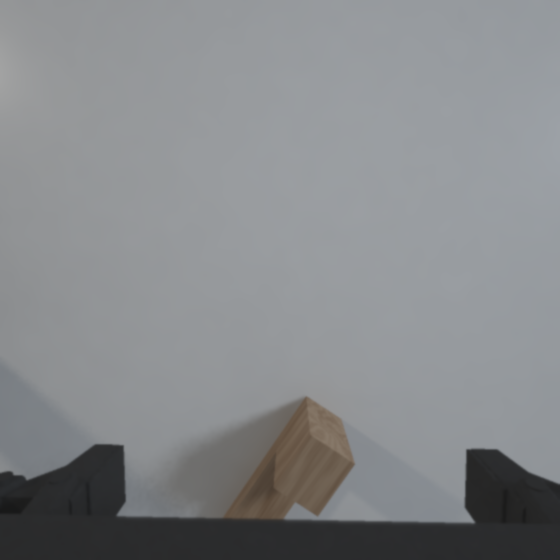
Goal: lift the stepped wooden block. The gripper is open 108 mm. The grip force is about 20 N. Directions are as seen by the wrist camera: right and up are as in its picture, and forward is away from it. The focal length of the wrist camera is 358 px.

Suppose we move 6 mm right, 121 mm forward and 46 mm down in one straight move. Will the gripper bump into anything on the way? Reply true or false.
true
